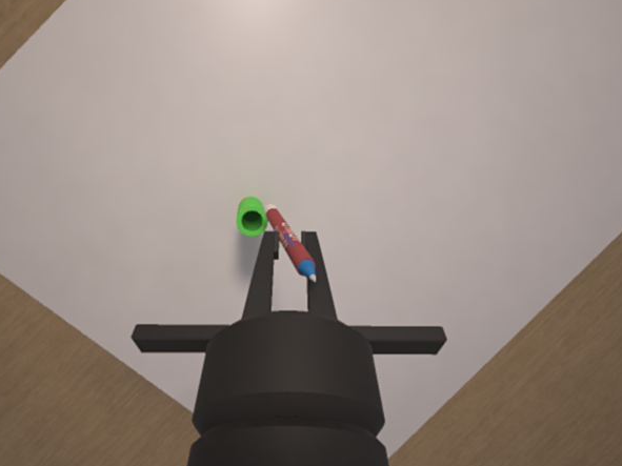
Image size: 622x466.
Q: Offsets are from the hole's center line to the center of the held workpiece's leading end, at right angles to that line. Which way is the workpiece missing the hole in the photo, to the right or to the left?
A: It's missing it to the right.

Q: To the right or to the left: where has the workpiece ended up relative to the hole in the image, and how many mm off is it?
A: To the right, 11 mm

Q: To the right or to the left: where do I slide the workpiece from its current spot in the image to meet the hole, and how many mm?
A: To the left, 11 mm

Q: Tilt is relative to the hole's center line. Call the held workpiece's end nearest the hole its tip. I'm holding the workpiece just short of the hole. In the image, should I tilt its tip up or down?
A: Down

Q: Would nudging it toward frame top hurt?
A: Yes

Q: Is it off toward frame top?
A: Yes

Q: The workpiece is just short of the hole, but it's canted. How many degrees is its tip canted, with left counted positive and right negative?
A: +7°
